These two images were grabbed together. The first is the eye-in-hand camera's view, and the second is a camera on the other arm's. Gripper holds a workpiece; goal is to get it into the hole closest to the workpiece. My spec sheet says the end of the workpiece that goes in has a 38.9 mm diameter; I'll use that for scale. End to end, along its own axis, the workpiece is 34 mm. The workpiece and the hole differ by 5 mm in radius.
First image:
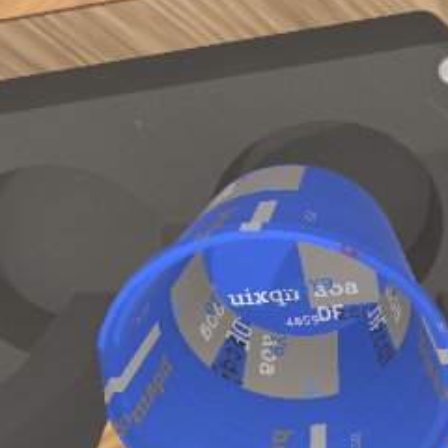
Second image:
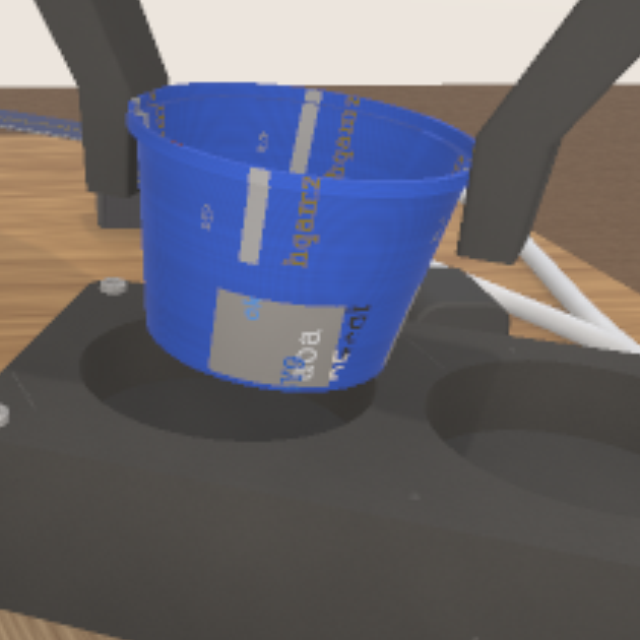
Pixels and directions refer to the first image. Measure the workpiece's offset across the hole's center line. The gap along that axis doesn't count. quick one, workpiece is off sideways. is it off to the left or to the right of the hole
to the left

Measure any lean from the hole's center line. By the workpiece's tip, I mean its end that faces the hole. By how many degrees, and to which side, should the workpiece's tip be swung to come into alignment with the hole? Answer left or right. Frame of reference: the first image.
5 degrees, left

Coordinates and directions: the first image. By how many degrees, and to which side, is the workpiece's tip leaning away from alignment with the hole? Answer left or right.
5 degrees, right

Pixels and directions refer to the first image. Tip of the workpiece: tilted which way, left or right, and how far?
5° to the right
